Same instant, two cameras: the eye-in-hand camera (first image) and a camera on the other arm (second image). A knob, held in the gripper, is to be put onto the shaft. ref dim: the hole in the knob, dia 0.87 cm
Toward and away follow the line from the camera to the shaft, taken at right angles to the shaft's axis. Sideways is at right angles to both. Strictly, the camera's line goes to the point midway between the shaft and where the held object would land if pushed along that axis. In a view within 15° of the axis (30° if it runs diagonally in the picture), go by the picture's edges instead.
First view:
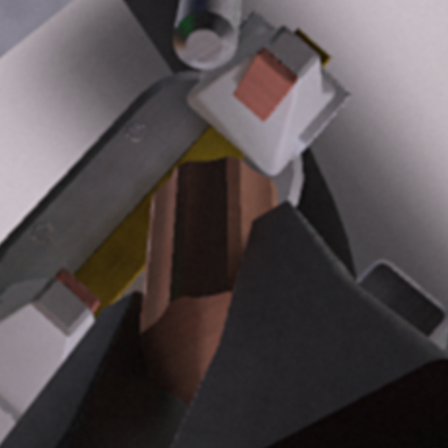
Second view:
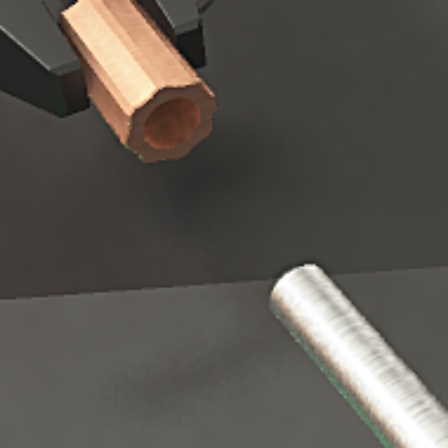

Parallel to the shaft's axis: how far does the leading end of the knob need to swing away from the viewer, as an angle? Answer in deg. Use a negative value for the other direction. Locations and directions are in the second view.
-1.2

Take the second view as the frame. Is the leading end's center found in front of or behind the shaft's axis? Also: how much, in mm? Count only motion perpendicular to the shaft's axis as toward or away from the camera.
in front, 6.2 mm

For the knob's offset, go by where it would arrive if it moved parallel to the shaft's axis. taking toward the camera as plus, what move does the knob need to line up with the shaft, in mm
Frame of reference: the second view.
-6.2 mm

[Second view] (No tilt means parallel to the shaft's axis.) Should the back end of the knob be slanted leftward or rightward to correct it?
It should be slanted leftward.

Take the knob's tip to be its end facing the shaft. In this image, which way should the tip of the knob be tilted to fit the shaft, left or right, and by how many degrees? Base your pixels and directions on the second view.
Right, 2.9 degrees
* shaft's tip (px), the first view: (204, 46)
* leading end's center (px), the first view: (217, 209)
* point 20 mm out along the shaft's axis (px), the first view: (192, 122)
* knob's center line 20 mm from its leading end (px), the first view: (215, 326)
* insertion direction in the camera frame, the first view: [0.06, -0.50, 0.86]
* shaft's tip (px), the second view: (290, 282)
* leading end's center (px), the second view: (172, 123)
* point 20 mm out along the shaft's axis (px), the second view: (214, 194)
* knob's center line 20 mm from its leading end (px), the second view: (111, 44)
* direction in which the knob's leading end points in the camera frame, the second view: [0.57, 0.64, -0.52]
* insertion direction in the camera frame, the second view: [0.60, 0.60, -0.53]
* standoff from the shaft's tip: 29.5 mm
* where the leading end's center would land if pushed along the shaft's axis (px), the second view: (283, 249)
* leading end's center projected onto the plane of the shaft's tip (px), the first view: (230, 85)

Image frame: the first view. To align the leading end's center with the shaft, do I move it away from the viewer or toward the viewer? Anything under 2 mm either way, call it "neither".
toward

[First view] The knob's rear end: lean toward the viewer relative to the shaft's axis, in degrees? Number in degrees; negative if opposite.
-0.2
